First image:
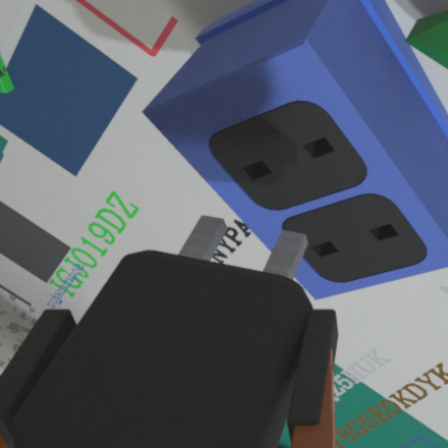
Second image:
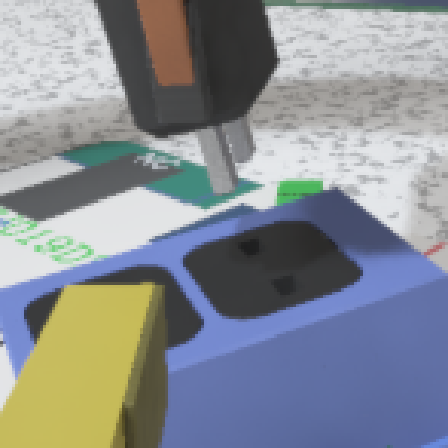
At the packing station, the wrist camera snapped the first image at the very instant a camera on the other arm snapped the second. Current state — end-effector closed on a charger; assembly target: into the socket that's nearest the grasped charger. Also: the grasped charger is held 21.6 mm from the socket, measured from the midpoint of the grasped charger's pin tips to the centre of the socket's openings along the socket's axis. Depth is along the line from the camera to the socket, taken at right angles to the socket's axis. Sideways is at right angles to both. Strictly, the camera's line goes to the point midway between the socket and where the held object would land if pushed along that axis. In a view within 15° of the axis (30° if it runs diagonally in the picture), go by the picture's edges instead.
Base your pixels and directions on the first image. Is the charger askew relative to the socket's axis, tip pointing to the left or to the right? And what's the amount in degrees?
1 degree right
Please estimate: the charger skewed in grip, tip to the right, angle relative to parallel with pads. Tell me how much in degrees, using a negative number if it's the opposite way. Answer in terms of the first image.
12
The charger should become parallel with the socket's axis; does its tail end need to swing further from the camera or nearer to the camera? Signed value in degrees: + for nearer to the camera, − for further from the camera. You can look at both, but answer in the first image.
9
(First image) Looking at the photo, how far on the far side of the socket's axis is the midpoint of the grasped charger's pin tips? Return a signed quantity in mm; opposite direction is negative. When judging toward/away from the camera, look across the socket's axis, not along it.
4
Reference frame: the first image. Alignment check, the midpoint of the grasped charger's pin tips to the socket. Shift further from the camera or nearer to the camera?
Nearer
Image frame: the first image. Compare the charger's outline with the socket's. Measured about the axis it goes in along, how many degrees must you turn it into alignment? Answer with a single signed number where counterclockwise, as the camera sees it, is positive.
+28 degrees
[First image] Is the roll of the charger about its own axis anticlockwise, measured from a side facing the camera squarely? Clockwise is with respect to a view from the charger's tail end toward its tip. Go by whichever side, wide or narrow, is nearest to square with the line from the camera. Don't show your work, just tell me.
Yes
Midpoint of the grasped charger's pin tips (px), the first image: [255, 227]
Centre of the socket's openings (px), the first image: [287, 159]
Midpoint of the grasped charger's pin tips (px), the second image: [237, 173]
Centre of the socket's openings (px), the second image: [269, 265]
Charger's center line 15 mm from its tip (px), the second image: [217, 107]
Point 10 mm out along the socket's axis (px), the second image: [262, 224]
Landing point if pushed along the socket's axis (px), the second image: [254, 262]
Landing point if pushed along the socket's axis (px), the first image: [282, 168]
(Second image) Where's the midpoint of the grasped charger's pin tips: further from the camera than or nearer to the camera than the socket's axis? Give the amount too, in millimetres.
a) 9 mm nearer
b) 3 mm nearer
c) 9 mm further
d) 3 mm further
d
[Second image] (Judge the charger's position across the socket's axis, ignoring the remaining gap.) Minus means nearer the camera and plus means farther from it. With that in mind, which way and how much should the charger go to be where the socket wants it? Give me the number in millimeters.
-3 mm
